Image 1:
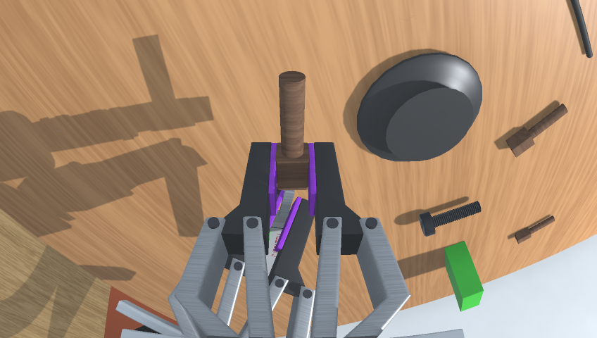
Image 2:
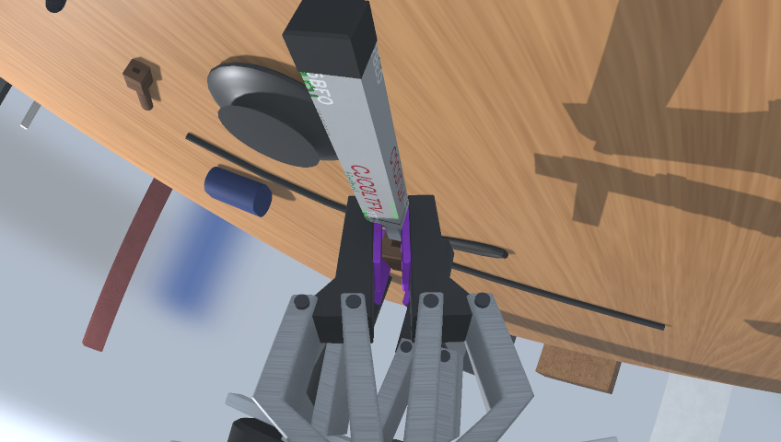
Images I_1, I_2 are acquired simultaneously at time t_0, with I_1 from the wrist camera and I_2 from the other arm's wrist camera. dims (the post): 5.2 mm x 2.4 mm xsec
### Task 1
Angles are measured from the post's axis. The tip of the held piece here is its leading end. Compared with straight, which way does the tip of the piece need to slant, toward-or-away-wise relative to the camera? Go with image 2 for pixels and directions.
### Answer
Toward the camera
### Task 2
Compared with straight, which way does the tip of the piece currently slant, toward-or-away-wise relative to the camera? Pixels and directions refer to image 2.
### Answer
Away from the camera
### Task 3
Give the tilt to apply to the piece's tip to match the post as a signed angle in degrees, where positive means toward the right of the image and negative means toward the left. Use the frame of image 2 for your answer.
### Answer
+8°
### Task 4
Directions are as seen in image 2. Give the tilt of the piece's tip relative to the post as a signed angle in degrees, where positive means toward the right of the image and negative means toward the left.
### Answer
-8°
